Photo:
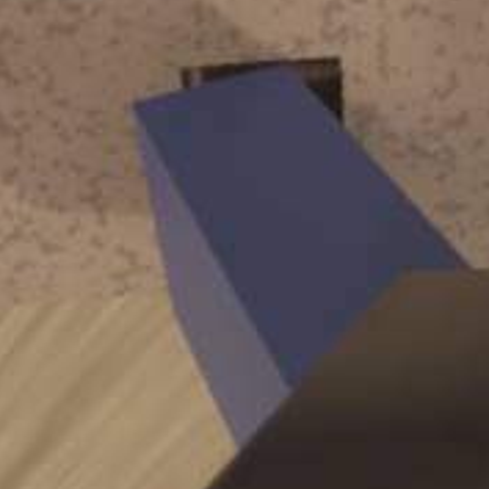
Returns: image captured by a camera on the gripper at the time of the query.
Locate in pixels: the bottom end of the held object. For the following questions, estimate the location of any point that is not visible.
[225, 189]
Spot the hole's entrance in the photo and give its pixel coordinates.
[270, 159]
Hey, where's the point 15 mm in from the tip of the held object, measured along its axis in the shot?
[269, 260]
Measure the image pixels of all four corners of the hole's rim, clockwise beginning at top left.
[179, 67], [341, 56], [351, 242], [208, 252]
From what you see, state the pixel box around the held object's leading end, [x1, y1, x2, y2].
[136, 69, 305, 303]
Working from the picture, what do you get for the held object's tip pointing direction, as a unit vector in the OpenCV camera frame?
[-0.43, -0.56, 0.71]
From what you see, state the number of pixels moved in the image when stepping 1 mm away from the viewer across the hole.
8.2
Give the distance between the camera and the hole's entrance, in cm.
12.4 cm
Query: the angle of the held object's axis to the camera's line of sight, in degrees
28
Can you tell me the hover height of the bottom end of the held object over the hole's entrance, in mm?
4.3
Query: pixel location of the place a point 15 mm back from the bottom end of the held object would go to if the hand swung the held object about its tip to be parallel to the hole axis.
[218, 297]
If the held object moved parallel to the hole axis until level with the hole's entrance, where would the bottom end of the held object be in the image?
[227, 161]
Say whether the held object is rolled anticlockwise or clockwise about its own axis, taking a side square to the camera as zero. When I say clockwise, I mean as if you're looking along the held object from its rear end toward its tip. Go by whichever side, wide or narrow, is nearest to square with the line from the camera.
clockwise
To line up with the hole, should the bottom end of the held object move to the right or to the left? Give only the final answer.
right
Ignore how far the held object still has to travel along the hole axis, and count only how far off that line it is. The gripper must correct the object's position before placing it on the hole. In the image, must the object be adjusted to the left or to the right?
To the right
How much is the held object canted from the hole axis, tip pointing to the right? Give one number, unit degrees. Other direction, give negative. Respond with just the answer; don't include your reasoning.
-17
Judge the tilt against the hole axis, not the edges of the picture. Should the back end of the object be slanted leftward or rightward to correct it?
It should be slanted leftward.
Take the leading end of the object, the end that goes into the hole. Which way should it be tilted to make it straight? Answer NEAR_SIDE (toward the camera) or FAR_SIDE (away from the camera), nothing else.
NEAR_SIDE
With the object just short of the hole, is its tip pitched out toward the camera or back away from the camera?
Back away from the camera
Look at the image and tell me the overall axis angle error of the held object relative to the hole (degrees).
22
